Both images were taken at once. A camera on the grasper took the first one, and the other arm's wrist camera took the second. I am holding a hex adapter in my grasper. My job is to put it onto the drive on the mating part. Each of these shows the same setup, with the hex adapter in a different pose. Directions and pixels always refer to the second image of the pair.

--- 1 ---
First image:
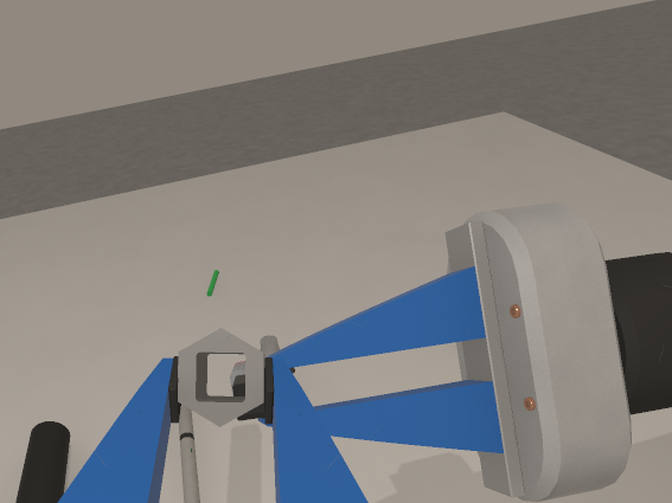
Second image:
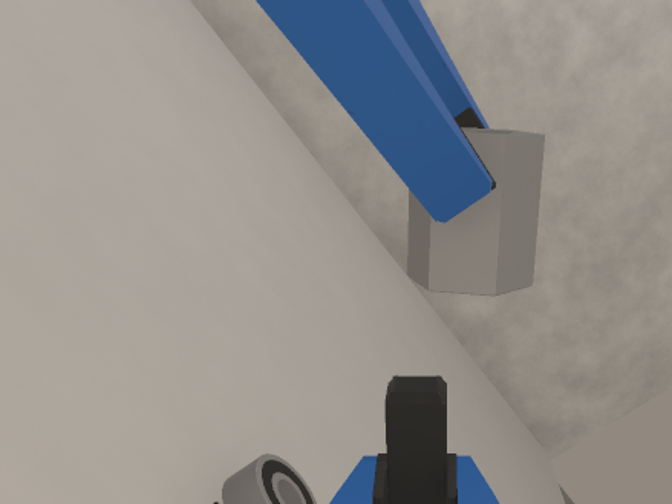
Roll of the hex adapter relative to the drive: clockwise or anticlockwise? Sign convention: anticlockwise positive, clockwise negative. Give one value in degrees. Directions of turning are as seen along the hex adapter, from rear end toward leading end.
-9.1
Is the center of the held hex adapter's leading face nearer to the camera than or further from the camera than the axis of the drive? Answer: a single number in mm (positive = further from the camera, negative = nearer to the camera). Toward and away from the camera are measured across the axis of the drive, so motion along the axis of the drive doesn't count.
6

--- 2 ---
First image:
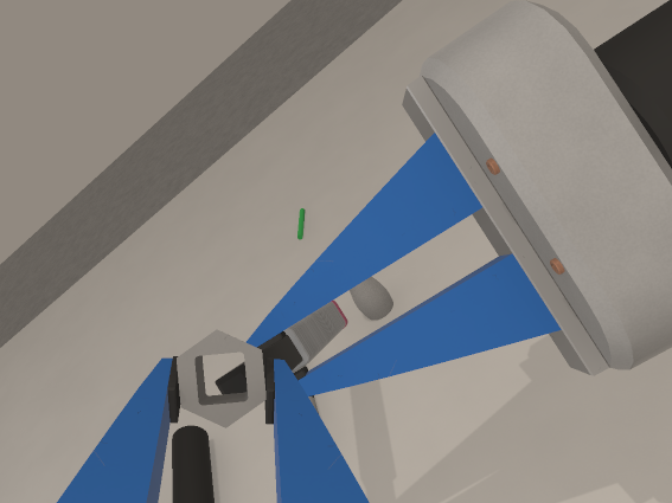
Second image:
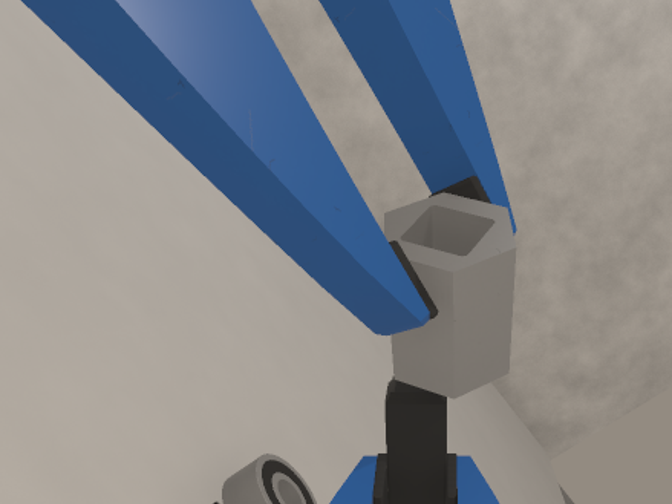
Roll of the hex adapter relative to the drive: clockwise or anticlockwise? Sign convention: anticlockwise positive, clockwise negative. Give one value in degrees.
-26.6
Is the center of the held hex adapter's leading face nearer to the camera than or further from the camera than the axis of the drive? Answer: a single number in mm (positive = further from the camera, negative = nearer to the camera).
-3

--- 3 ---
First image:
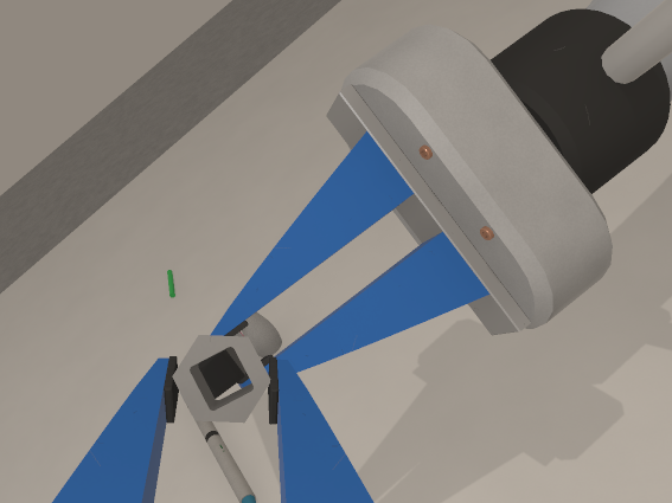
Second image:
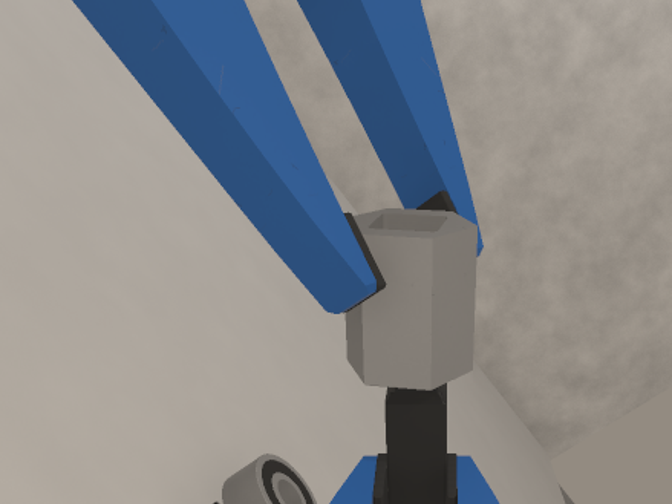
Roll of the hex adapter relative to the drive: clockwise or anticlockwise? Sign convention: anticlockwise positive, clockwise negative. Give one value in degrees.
-9.2
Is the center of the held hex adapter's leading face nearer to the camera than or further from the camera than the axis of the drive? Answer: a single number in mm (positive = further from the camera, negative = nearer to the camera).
-2
